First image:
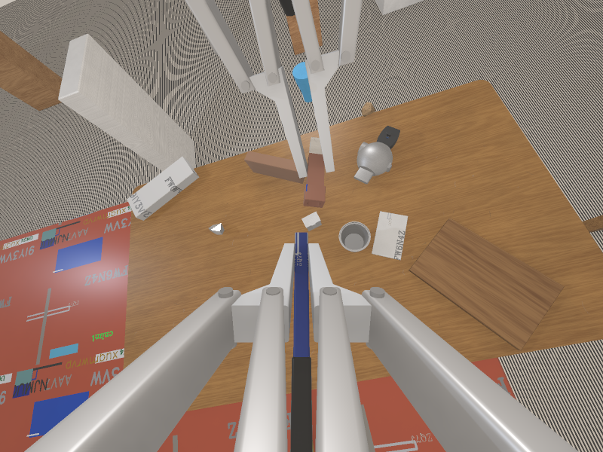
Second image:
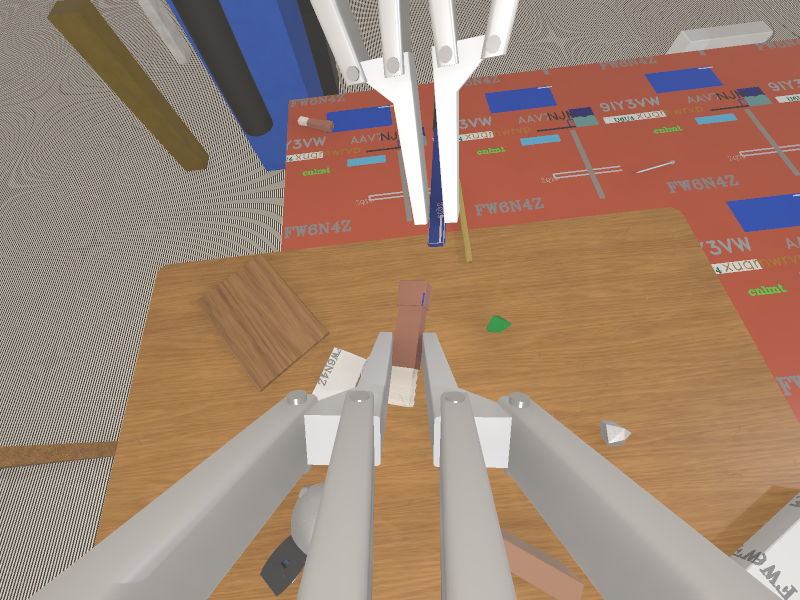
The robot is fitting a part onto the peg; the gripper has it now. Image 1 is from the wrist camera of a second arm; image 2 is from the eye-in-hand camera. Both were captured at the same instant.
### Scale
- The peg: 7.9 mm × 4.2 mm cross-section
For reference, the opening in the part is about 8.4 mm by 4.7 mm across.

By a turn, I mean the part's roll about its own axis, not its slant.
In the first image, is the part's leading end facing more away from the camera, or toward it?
toward
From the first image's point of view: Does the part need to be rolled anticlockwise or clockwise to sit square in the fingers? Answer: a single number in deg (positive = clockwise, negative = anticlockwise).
-20
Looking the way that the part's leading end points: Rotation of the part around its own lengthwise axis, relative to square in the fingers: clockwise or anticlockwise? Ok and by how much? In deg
anticlockwise, 20°
